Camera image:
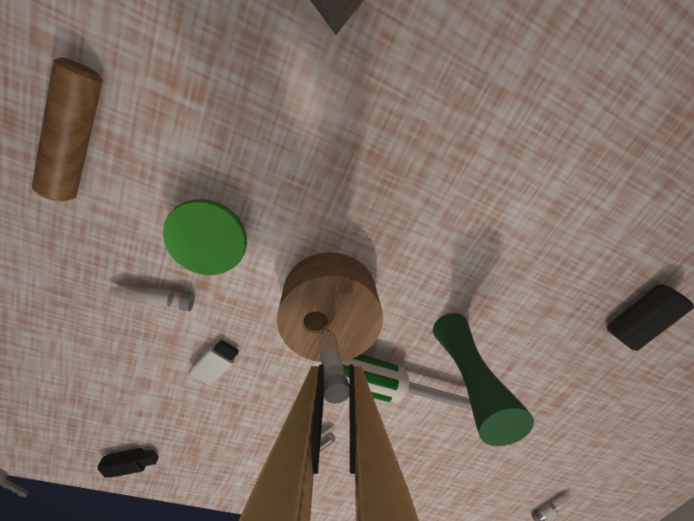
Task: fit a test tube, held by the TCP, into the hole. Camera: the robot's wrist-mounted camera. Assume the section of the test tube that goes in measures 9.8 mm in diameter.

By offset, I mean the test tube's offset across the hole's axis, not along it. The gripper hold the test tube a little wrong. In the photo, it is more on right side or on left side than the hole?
Right side
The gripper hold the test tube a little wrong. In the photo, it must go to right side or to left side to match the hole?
Left side
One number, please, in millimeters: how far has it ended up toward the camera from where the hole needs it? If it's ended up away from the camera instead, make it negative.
-3.4 mm
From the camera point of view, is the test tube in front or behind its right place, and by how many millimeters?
Behind, 3.4 mm
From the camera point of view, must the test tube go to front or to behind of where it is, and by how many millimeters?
To front, 3.4 mm
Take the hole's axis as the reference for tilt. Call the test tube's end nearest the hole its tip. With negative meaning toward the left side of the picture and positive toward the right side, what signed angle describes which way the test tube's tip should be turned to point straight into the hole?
+6°
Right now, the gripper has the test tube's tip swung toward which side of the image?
Left
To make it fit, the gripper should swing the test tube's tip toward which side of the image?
Right
